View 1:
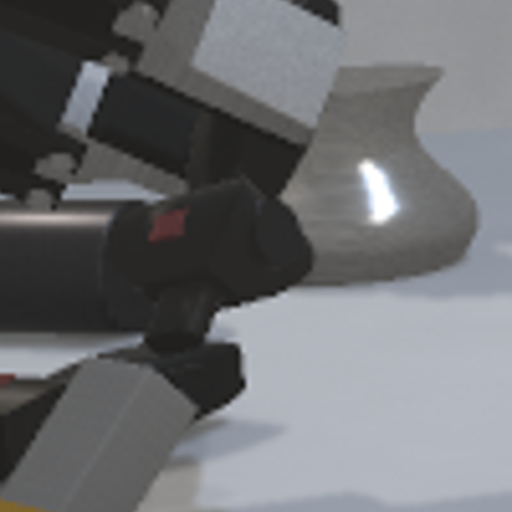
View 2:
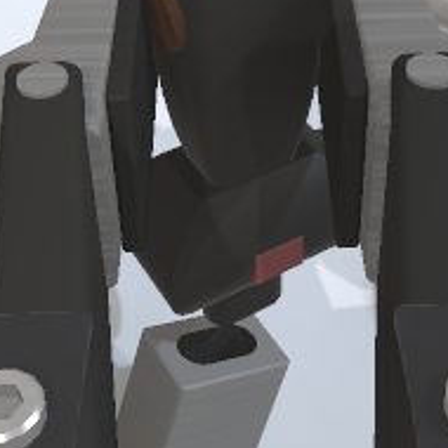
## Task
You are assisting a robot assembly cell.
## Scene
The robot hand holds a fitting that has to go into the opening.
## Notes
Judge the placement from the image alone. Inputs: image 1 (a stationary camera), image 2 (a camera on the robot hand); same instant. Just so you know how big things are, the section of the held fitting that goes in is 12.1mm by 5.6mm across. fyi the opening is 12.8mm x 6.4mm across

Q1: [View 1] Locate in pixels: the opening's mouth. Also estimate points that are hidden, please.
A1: (143, 381)
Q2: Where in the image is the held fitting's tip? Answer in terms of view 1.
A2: (173, 343)
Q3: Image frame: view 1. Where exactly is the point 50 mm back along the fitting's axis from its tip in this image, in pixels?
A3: (265, 100)
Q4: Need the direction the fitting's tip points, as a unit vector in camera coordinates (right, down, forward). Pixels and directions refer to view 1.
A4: [-0.32, 0.80, -0.50]
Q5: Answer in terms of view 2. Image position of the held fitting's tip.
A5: (242, 301)
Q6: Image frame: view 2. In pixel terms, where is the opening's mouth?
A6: (217, 343)
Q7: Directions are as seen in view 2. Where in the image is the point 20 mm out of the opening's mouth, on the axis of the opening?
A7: (254, 233)
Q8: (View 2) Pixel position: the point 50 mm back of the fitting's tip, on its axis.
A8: (235, 6)
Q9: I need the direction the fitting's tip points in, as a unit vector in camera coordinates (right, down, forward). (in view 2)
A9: [0.03, 0.81, 0.58]
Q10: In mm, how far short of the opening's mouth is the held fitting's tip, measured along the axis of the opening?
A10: 7.6 mm
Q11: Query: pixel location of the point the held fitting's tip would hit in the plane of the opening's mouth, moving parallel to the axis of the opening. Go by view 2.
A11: (228, 342)
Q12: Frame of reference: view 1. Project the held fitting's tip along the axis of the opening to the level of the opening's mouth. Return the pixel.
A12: (149, 382)
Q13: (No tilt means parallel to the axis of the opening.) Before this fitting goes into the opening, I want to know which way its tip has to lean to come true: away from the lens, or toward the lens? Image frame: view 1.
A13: Away from the lens
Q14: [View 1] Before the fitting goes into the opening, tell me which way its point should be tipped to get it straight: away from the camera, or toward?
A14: Away
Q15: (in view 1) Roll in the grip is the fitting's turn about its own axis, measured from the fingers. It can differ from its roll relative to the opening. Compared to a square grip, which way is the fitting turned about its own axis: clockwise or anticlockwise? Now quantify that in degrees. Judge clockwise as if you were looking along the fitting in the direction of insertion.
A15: Anticlockwise, 30 deg
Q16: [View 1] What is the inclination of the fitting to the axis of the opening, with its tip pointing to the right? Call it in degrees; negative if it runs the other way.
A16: 10
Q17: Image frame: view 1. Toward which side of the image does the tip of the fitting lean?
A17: Right
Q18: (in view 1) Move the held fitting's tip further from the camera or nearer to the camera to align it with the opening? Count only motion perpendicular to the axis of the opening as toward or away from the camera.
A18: Further
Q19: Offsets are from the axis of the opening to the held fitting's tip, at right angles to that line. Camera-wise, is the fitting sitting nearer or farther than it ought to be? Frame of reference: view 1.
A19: nearer
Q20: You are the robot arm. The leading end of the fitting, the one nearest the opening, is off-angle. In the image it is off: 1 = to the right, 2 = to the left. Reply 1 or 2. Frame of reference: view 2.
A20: 1
